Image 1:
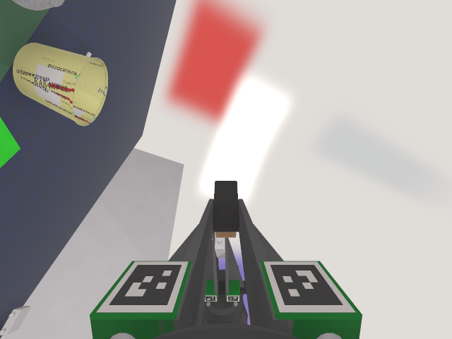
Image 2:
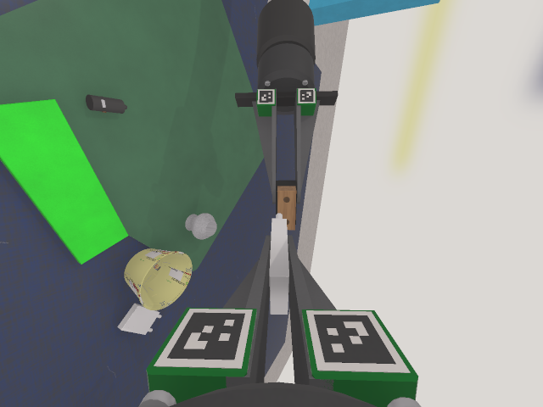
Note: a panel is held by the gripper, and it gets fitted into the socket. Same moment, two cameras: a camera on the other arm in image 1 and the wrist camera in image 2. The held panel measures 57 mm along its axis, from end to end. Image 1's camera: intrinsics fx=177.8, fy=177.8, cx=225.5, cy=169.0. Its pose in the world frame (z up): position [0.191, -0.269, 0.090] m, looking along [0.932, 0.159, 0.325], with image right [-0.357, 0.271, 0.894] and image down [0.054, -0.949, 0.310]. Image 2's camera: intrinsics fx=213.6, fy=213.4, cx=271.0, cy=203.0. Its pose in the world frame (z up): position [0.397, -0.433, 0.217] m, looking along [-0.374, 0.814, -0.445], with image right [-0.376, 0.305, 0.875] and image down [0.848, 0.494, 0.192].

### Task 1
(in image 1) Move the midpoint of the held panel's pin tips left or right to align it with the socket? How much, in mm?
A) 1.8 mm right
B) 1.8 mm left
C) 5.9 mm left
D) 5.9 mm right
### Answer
D

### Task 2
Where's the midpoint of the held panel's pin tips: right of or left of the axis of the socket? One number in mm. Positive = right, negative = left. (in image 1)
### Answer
-5.9

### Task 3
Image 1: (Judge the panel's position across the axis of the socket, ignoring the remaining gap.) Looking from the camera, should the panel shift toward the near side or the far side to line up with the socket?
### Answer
Near side

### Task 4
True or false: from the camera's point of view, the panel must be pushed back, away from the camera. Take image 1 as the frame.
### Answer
False

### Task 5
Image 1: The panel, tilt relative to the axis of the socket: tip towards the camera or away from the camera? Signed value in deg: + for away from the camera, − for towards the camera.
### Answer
-10

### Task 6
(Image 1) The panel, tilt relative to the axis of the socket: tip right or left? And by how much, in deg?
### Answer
Left, 1°
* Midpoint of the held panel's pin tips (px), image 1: [219, 227]
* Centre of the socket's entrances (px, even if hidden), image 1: [226, 217]
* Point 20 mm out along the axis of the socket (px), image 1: [226, 228]
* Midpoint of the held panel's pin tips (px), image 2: [279, 226]
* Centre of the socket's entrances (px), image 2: [286, 211]
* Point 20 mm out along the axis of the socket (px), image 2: [287, 222]
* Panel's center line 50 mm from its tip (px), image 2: [279, 285]
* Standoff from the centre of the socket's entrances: 21.6 mm
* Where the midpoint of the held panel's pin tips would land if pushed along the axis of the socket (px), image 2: [279, 213]
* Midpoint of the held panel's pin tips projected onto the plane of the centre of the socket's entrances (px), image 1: [218, 214]

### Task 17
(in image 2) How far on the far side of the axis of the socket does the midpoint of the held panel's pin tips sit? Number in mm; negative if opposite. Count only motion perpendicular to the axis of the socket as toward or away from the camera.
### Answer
2.2

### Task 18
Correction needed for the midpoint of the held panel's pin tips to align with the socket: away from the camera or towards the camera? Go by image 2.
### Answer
Towards
